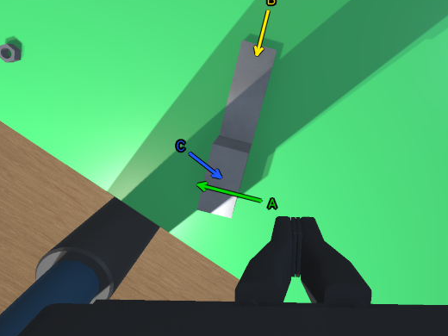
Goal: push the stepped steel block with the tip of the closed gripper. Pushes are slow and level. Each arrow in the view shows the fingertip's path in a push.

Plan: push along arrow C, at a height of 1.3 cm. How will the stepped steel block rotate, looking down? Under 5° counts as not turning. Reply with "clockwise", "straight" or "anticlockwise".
anticlockwise
